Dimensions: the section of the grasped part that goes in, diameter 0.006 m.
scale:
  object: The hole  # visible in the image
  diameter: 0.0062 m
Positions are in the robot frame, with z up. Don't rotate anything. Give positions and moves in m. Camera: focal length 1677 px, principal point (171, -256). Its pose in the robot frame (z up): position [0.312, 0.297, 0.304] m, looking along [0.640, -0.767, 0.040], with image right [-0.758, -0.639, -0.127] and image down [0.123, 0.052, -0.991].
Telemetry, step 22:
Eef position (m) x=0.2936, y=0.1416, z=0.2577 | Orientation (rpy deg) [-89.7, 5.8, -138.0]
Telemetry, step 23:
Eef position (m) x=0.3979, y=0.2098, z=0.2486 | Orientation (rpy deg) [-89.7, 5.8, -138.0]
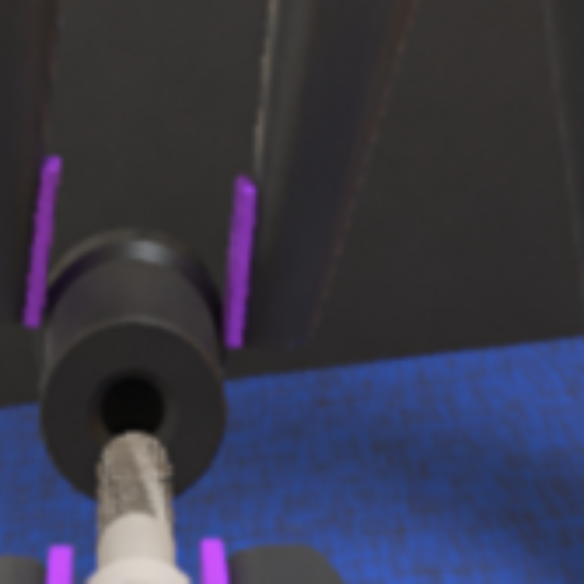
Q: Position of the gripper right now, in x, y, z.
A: x=0.3979, y=0.2098, z=0.2486
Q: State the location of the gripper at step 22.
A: x=0.2936, y=0.1416, z=0.2577
